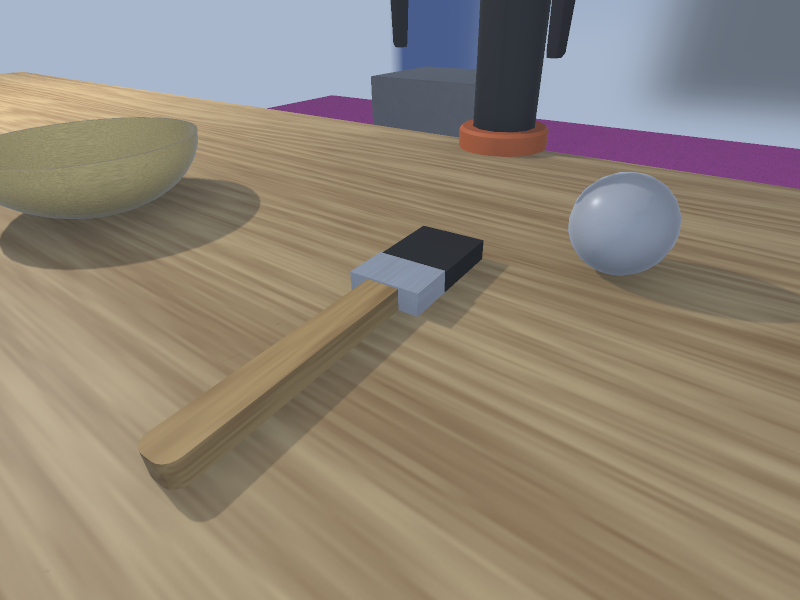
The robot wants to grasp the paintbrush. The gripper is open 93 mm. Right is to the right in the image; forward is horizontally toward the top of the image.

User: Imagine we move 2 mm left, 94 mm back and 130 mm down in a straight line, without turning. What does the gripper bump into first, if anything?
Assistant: The paintbrush
